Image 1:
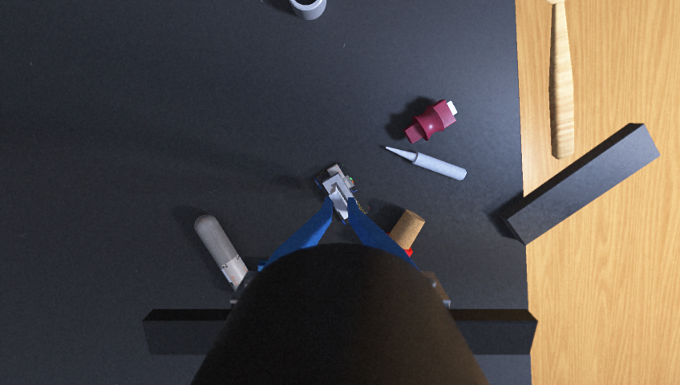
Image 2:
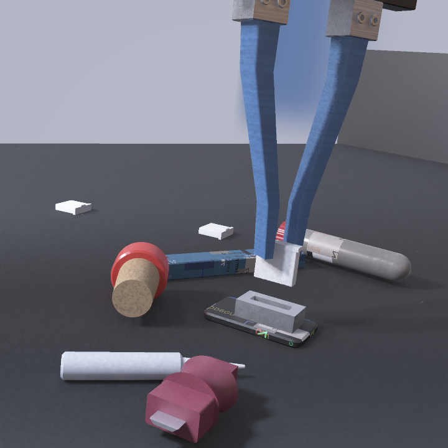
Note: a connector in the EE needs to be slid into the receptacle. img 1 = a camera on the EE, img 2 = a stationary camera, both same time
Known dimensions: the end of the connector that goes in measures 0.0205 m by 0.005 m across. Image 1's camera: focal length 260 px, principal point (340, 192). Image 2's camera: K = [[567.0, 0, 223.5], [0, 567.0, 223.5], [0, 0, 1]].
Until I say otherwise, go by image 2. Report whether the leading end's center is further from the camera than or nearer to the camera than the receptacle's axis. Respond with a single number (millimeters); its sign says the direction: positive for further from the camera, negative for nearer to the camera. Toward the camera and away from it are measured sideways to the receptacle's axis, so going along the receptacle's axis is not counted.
0.2
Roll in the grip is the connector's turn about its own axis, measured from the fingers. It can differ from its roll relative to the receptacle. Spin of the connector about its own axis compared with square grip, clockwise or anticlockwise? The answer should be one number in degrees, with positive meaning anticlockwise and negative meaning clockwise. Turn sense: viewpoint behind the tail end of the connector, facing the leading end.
32
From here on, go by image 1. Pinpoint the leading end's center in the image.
(339, 197)
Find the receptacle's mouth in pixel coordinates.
(340, 193)
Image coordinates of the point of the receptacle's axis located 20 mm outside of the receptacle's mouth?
(340, 200)
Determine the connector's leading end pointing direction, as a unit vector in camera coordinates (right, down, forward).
[0.00, -0.28, 0.96]
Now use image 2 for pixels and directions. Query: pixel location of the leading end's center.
(274, 280)
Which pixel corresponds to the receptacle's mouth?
(271, 302)
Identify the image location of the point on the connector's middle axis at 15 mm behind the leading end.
(278, 251)
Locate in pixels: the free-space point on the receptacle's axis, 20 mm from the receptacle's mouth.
(276, 264)
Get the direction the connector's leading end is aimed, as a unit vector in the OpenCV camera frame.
[-0.10, 0.96, 0.24]
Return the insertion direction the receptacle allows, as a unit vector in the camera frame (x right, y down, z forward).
[-0.11, 0.96, 0.25]
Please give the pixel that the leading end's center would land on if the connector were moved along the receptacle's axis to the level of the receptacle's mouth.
(271, 302)
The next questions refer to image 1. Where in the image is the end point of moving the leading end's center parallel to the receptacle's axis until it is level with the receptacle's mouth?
(339, 193)
